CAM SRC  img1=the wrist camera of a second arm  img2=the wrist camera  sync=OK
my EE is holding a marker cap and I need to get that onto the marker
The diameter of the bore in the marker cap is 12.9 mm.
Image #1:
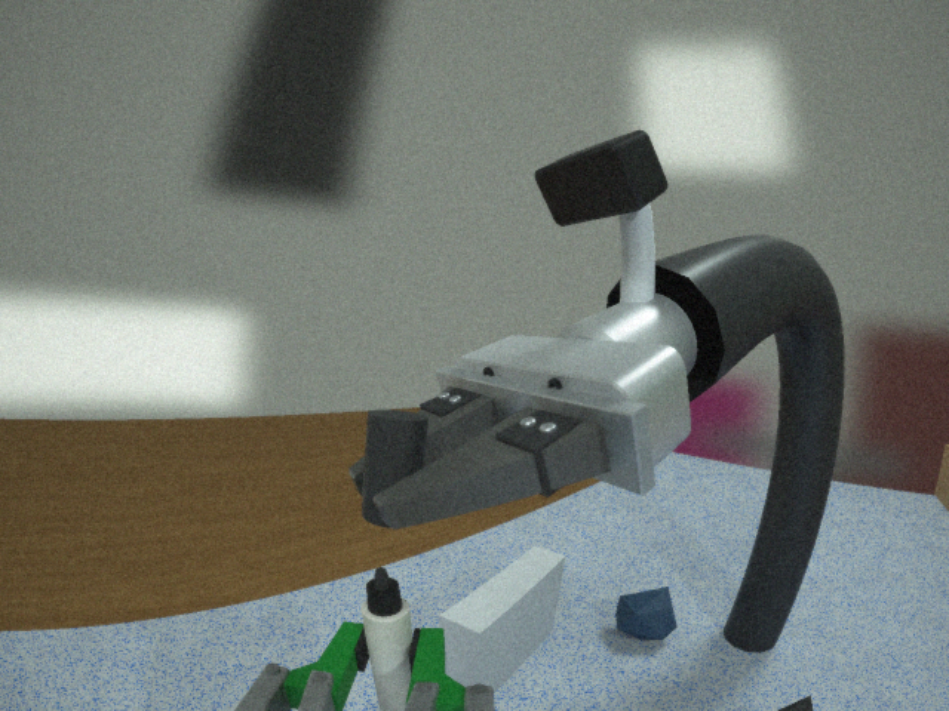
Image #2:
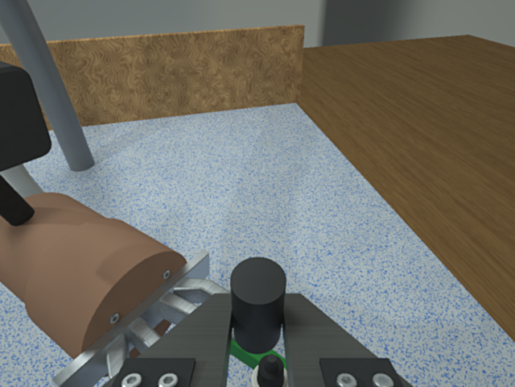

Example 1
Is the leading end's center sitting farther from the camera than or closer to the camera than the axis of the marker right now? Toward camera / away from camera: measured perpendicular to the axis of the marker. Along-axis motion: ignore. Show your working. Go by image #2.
Image #2: leading end at [257, 330], marker at [271, 358]
Image #1: leading end at [390, 517], marker at [380, 570]
Let g be the gap along the axis, d the offset away from image #2's camera, and s the offset to the right in image #2
s ≈ -5.8 mm
In image #2 it looks 8.1 mm out along the axis: 0.52 g + 0.85 d + 0.03 s = 8.1
In image #1 it looks 15.1 mm out along the axis: 0.85 g - 0.13 d + 0.51 s = 15.1
Solving: g = 20.8 mm, d = -3.0 mm
Final answer: closer
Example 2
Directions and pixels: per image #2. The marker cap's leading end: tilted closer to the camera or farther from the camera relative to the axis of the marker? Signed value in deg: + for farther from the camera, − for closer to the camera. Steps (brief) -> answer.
If it were straight, the marker cap would be seen about 35° from end-on
It's seen about 28° from end-on
Its tail end leans 35 - 28 = 7° closer to the camera, so its leading end points farther from the camera
Final answer: +7
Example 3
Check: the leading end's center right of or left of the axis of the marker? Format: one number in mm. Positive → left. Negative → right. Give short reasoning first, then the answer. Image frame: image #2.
Leading end at [257, 330], marker at [271, 358]
Gap along the axis ≈ 20.8 mm
Pushed straight on, it lands at [256, 364]
Its miss has a component of 14.9 px left
Scale that way ≈ 2.58 px/mm
Offset = 14.9 / 2.58 = 5.8 mm
Final answer: +5.8
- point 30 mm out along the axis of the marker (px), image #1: [372, 482]
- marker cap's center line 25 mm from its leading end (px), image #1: [396, 432]
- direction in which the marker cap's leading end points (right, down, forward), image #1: [-0.10, 0.99, -0.01]
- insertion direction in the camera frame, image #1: [0.01, 1.00, 0.06]
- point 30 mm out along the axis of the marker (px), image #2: [274, 307]
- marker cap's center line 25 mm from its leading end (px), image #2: [258, 288]
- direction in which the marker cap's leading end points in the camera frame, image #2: [-0.01, 0.77, 0.63]
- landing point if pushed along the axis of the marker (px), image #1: [396, 577]
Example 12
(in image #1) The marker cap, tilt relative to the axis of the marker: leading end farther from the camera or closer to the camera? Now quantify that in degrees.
closer, 2°
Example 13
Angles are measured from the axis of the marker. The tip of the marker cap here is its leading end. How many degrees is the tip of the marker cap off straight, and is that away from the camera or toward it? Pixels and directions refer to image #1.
2°, toward the camera
